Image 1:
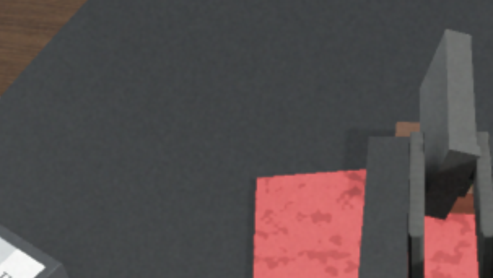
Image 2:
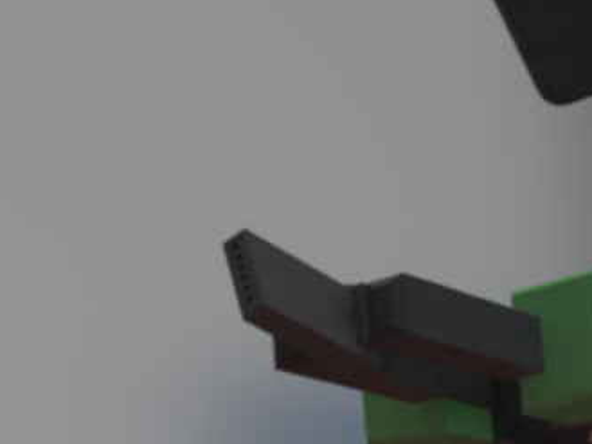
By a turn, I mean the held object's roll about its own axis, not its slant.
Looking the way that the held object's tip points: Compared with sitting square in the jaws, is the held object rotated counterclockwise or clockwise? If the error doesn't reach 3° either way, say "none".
clockwise
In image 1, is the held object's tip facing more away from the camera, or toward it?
away
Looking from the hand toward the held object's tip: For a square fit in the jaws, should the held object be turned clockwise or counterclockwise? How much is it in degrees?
18° counterclockwise
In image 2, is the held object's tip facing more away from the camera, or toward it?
toward
